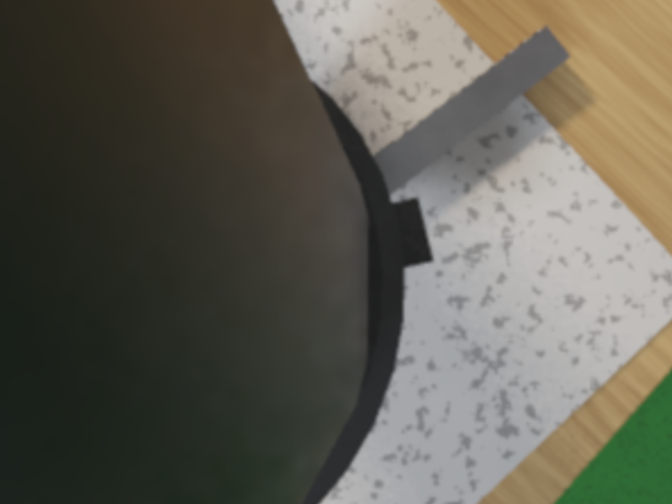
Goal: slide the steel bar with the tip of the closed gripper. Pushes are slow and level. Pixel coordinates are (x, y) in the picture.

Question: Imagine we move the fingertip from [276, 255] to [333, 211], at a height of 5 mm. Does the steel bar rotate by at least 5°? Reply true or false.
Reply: false

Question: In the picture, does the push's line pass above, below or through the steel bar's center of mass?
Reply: Through it

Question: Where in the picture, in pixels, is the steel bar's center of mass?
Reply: [442, 128]

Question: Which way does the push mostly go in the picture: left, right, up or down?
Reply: right
